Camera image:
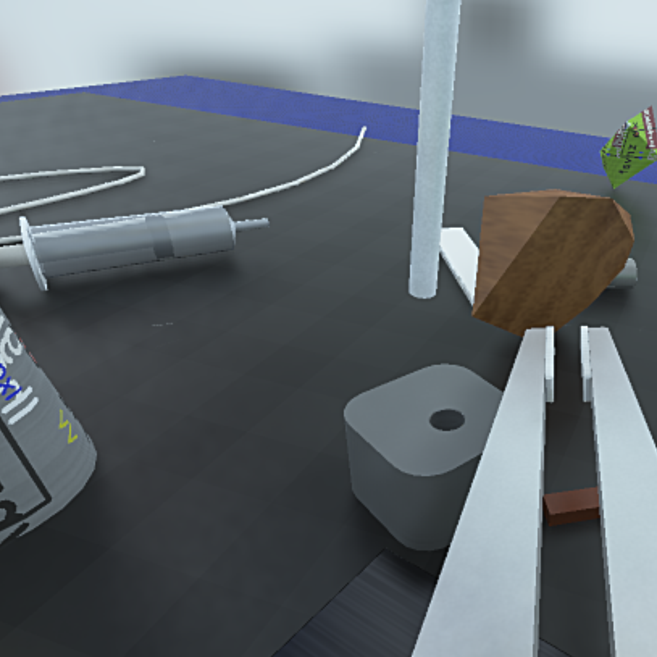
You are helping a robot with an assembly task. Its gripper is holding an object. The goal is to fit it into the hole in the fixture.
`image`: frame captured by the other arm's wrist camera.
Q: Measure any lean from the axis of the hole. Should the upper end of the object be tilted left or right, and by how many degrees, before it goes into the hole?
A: Left, 5 degrees

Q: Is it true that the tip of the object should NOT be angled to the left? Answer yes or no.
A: yes

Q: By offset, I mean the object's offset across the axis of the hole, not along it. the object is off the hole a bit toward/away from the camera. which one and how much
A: away, 18.1 mm

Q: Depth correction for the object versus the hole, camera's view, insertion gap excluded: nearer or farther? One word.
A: nearer

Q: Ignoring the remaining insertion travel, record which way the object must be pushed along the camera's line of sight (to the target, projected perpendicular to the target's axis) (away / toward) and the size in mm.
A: Toward, 18.1 mm

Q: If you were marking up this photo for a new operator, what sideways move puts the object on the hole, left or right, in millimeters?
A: Right, 5.6 mm
